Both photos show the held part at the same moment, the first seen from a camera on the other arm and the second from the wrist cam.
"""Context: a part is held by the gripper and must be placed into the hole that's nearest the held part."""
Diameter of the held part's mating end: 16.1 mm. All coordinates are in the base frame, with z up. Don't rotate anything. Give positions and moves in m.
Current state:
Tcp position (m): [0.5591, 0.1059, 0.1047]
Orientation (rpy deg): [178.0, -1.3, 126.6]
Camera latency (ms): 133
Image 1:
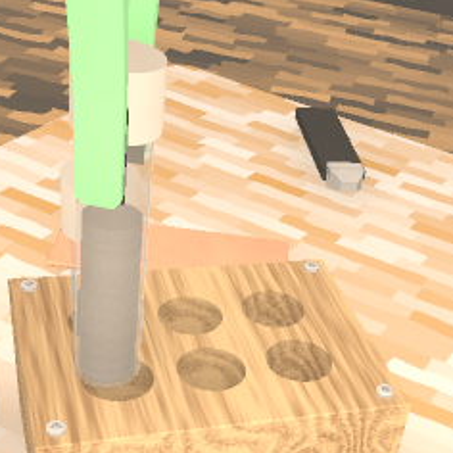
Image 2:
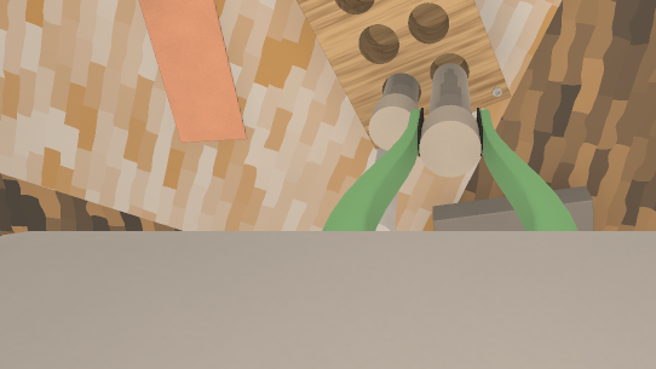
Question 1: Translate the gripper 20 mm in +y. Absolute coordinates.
[0.5591, 0.1259, 0.1047]
